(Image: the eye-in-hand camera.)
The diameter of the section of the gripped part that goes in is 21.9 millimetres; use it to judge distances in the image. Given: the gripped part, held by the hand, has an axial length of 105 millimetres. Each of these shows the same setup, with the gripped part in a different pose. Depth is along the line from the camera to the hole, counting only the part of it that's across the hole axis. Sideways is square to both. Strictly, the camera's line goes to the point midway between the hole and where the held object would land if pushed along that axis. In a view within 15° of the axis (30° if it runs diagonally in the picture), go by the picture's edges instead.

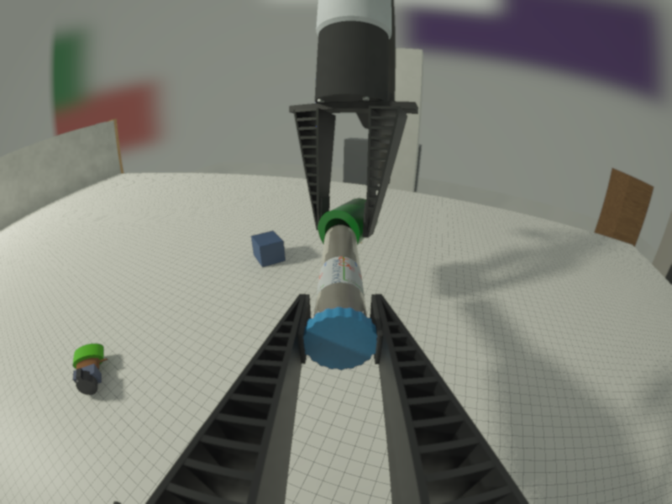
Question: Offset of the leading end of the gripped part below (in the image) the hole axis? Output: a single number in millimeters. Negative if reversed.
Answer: 0
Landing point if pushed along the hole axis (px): [347, 234]

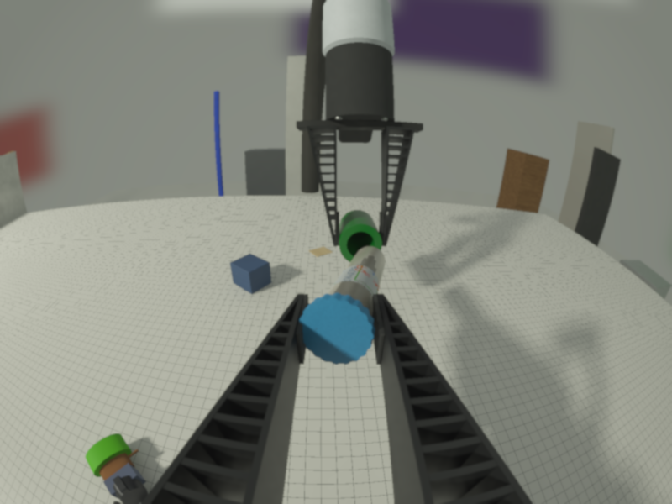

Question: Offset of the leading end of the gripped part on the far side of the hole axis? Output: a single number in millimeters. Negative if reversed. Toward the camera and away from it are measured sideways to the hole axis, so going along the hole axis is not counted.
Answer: 4
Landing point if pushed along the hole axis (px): [366, 248]

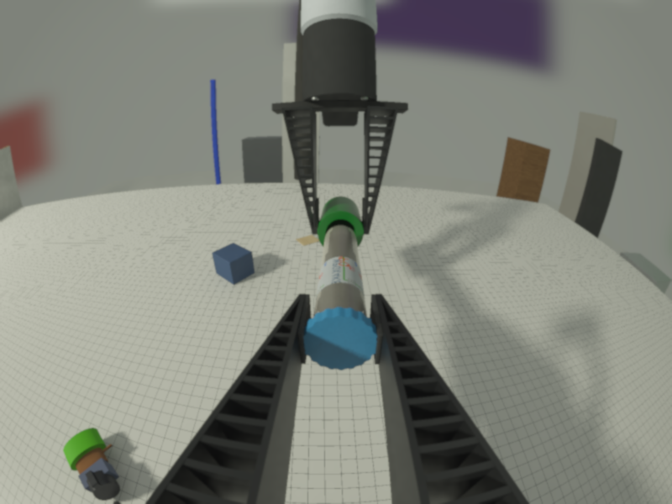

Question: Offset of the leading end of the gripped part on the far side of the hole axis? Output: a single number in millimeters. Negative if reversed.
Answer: 0
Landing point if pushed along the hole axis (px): [340, 233]

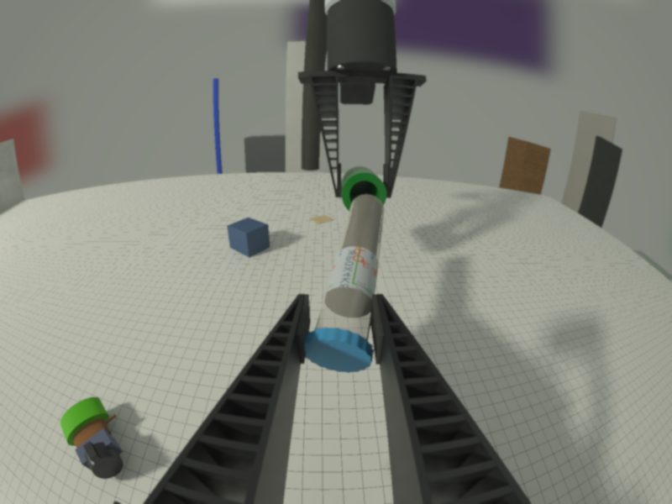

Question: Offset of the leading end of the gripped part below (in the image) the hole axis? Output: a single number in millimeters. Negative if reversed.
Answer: 3
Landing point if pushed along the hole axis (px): [363, 198]

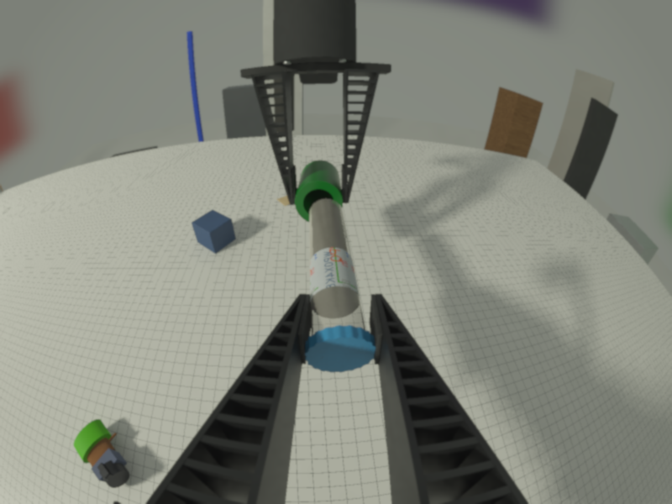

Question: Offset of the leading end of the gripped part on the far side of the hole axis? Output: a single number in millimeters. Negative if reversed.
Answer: -1
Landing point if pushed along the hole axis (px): [325, 202]

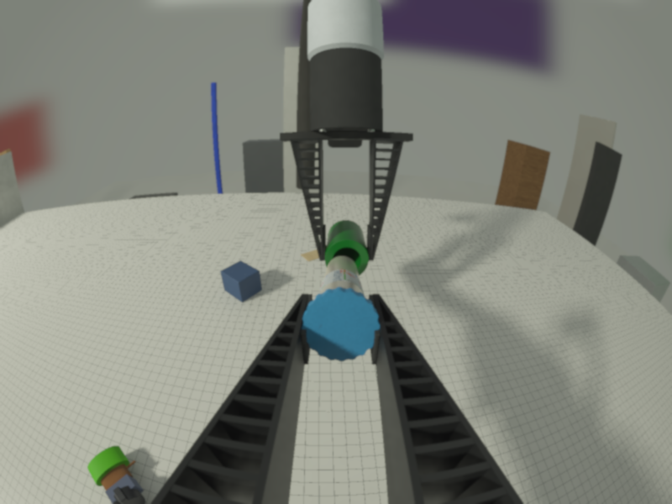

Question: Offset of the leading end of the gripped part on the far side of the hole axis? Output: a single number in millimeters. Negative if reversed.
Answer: 0
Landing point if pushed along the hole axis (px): [341, 260]

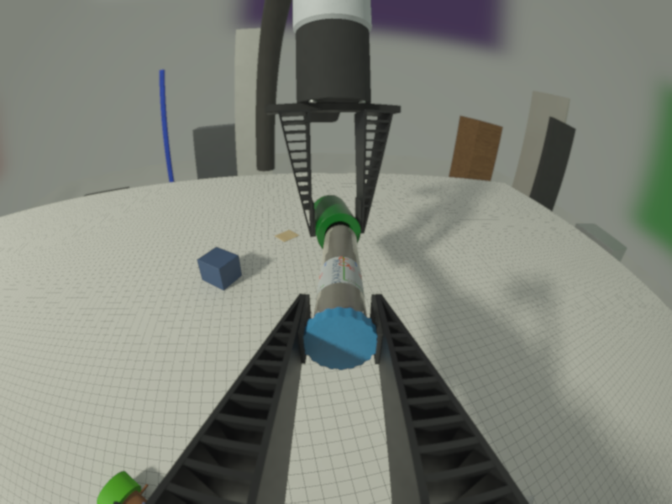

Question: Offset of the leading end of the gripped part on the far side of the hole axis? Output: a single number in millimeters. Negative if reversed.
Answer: -4
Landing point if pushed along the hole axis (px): [336, 230]

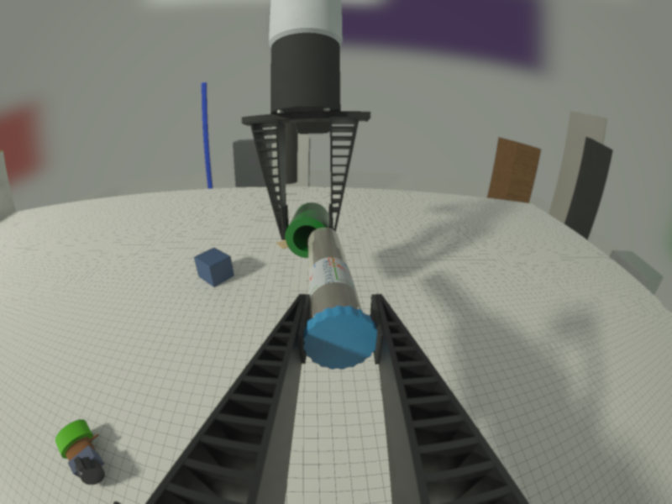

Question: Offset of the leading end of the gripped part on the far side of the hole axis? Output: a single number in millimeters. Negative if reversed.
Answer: -8
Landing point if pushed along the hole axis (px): [324, 231]
